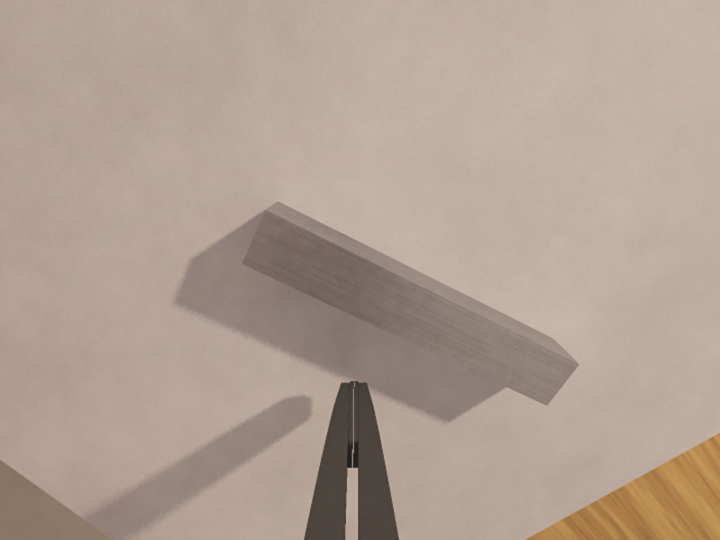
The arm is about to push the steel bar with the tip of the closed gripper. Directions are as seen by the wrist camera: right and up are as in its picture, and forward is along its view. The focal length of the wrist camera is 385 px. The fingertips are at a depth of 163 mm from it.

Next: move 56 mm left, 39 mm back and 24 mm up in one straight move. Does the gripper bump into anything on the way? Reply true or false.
false

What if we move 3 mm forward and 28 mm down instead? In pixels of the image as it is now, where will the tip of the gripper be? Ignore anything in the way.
[354, 454]

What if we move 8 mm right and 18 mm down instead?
[373, 434]

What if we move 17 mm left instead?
[313, 392]
